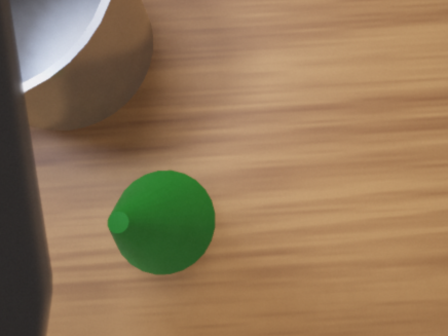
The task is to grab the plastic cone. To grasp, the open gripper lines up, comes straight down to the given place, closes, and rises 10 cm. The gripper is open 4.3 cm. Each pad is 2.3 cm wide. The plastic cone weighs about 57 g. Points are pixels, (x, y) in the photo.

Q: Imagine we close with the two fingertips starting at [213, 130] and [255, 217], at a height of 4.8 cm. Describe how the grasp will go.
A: The fingers miss it, and close on air.
